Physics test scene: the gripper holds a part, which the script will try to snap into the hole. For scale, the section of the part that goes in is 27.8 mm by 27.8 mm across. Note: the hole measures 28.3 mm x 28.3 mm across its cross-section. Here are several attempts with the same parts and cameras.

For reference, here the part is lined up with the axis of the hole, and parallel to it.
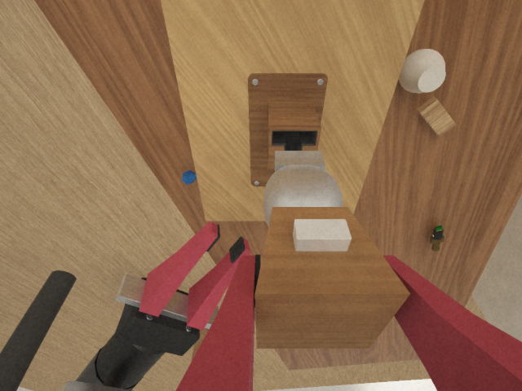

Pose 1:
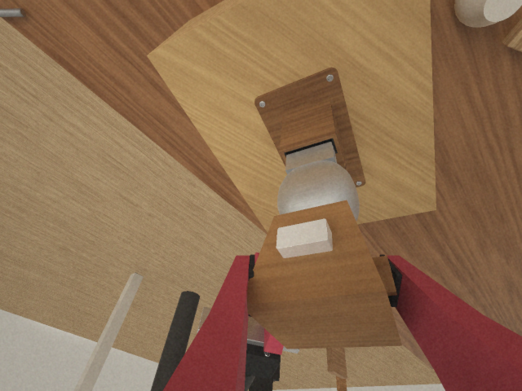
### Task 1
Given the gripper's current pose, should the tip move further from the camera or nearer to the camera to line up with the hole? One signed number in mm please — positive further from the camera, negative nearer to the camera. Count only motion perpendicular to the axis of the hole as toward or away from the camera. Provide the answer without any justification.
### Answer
0.0
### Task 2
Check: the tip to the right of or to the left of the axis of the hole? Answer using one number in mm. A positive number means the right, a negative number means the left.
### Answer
0.0

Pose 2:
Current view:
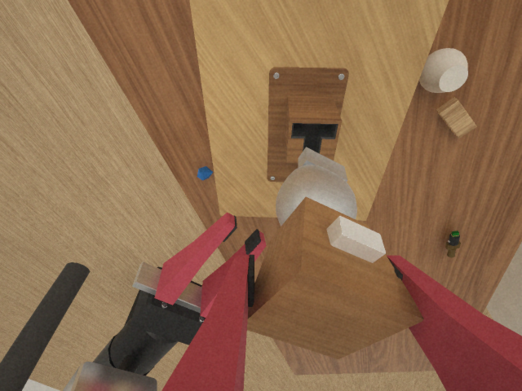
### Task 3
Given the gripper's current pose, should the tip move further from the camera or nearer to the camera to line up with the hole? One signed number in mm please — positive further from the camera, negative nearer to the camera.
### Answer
-5.4
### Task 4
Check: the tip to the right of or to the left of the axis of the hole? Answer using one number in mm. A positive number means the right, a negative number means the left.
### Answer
-2.9

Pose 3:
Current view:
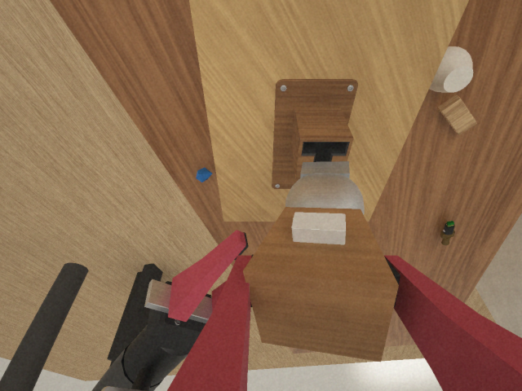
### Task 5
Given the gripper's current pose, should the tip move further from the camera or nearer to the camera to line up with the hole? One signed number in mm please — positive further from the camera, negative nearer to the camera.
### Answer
-2.9
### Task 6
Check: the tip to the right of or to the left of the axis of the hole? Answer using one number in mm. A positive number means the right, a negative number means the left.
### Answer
-1.4
